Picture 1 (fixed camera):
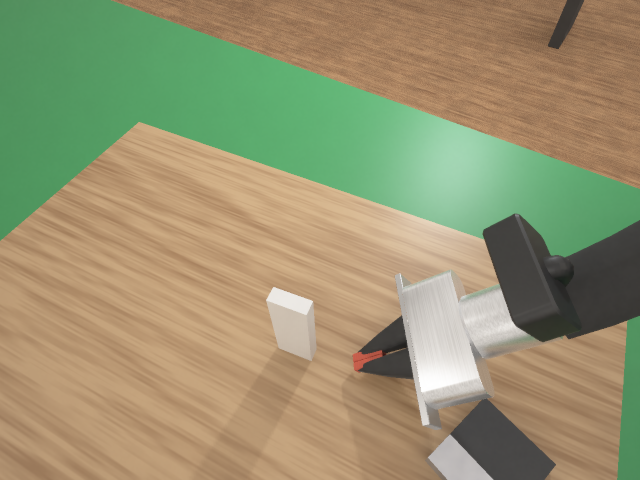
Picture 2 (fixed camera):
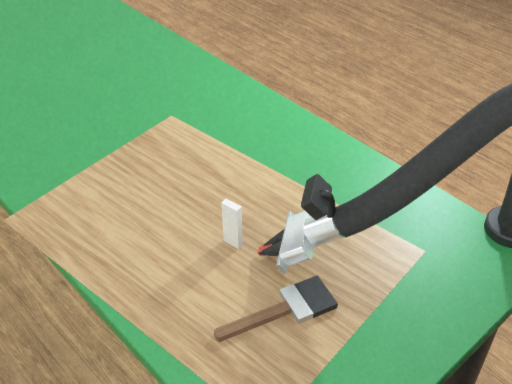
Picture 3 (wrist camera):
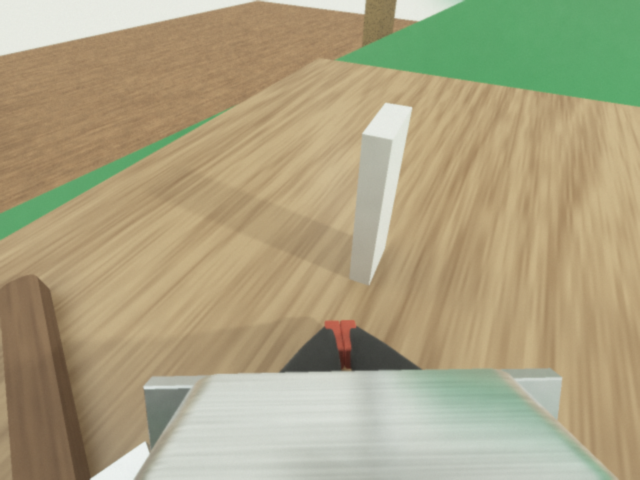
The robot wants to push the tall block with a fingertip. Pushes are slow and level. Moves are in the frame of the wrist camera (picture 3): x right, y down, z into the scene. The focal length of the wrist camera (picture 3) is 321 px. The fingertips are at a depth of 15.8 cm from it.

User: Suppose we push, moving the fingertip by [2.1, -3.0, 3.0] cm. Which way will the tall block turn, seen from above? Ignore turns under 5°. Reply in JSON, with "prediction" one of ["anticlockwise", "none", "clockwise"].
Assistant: {"prediction": "anticlockwise"}
